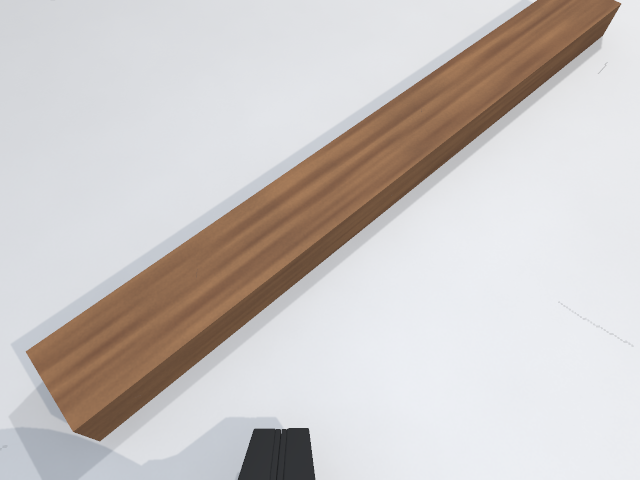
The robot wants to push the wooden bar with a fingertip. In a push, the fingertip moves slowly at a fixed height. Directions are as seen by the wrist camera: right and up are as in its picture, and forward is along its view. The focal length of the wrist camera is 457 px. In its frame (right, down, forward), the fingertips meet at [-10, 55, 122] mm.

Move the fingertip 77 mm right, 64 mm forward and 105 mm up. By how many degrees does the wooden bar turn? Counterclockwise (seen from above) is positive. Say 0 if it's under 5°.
0
